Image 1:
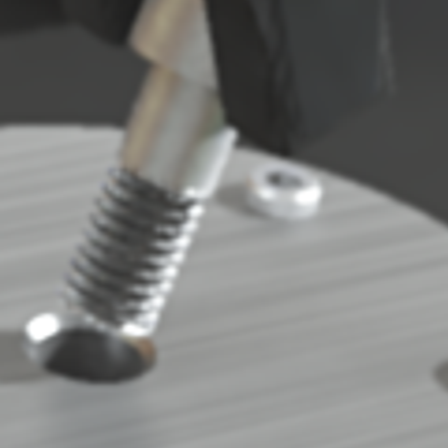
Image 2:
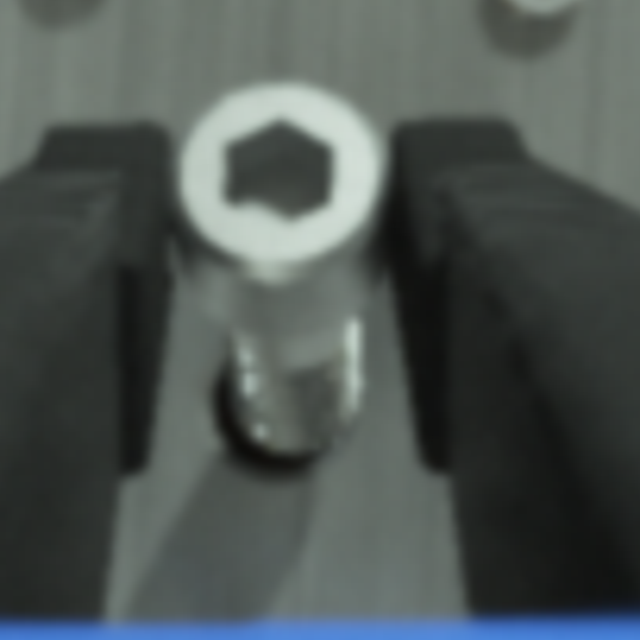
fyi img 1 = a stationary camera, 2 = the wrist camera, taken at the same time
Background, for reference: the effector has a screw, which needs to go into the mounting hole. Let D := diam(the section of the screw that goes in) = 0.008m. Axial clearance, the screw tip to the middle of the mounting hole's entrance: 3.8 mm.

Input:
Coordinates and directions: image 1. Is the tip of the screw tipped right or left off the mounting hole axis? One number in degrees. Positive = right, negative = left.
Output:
-13
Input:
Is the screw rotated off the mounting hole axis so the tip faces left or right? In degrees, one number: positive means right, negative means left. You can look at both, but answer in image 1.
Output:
-13
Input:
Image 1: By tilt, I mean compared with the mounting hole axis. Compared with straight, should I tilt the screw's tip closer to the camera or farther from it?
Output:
Farther from the camera.
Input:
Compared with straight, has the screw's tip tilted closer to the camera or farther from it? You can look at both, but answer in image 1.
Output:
Closer to the camera.
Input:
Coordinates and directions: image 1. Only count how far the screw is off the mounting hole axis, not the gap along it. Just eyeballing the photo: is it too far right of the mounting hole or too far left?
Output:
It's too far right.
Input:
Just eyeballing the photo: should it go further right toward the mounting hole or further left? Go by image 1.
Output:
It should go further left.
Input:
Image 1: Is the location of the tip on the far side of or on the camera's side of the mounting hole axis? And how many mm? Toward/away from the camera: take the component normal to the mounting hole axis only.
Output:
Camera's side, 1 mm
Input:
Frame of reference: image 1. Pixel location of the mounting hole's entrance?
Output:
(89, 348)
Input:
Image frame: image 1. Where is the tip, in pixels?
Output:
(104, 314)
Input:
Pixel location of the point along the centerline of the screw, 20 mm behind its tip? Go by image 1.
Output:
(203, 76)
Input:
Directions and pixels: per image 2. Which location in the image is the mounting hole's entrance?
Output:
(278, 401)
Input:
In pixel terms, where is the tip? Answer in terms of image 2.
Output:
(297, 397)
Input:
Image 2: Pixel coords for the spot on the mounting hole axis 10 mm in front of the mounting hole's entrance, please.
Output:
(277, 385)
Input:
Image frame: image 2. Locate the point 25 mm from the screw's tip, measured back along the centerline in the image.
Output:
(280, 204)
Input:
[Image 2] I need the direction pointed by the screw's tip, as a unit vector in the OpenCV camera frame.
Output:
[0.06, 0.49, 0.87]
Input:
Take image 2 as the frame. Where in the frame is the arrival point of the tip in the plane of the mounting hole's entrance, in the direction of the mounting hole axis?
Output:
(296, 403)
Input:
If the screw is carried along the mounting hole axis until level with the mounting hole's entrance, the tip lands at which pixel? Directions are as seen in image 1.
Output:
(97, 355)
